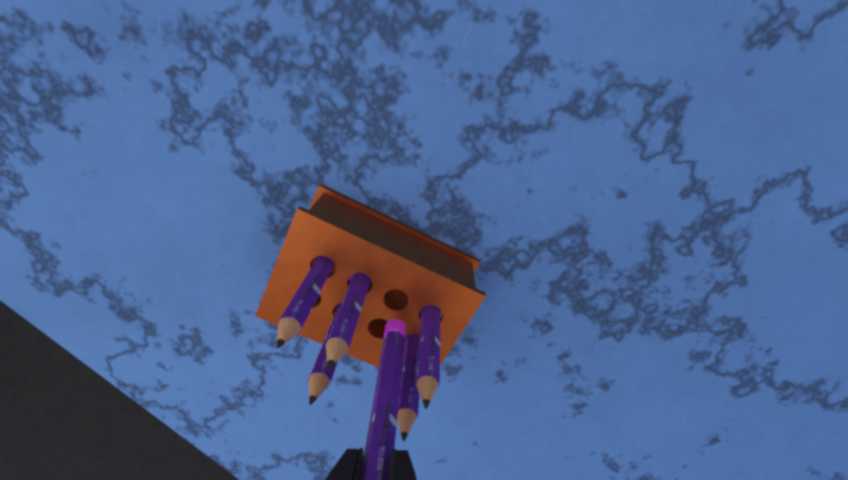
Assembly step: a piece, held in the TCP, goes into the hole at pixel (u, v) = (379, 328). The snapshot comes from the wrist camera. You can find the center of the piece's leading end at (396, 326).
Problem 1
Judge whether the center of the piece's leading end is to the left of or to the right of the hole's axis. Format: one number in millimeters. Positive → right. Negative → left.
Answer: 7
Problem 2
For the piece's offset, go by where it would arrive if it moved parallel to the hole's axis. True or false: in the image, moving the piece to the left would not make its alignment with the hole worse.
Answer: True
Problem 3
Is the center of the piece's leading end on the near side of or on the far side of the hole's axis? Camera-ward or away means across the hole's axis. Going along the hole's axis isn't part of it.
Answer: near side
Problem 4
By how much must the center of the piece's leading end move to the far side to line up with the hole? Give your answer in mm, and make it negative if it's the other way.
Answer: 10
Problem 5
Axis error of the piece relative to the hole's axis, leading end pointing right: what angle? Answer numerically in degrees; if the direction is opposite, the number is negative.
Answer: -1.4
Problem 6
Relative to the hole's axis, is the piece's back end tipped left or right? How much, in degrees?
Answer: right, 1.4°
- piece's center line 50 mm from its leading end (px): (384, 414)
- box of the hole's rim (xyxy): [367, 318, 391, 338]
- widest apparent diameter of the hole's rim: 24 px
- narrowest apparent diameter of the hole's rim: 20 px
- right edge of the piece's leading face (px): (403, 327)
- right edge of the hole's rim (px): (391, 330)
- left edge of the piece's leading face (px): (388, 325)
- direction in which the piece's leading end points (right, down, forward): [0.01, -0.41, 0.91]
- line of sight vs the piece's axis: 35.3°
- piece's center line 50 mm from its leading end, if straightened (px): (380, 415)
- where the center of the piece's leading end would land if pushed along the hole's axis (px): (398, 314)
